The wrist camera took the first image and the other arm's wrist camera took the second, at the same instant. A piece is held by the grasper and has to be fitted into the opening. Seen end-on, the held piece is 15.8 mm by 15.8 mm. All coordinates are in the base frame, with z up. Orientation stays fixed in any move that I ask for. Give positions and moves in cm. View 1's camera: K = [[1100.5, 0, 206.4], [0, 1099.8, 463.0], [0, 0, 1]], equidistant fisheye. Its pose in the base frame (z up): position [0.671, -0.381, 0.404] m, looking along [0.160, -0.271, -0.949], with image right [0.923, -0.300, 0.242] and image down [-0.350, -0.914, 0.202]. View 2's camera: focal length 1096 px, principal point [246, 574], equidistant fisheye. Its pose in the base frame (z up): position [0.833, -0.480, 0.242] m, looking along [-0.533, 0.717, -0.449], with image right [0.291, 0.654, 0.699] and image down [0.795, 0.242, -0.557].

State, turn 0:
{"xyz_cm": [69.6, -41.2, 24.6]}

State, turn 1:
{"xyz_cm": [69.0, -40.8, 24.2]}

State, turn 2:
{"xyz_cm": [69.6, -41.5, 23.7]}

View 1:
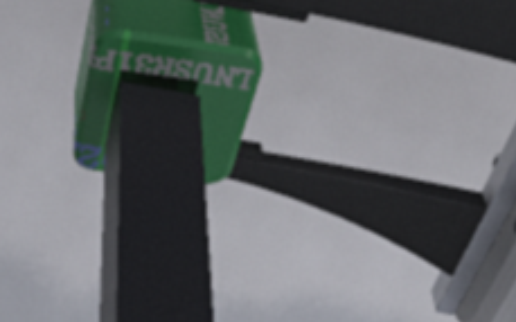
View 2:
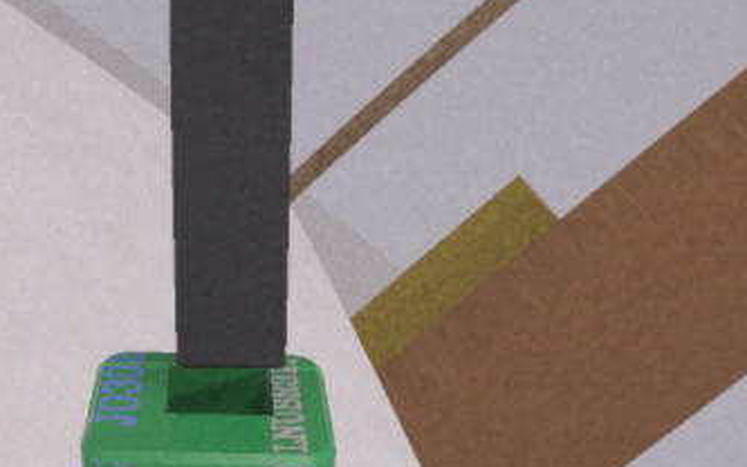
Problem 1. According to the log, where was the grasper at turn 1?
[69.0, -40.8, 24.2]
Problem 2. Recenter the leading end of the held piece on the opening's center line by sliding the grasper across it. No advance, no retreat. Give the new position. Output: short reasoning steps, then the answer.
Now at [69.6, -41.5, 23.7]
Move by [0.0, -0.2, -0.1]
x: 69.6 + 0.0 = 69.6
y: -41.5 - 0.2 = -41.7
z: 23.7 - 0.1 = 23.6
Final answer: [69.6, -41.7, 23.6]
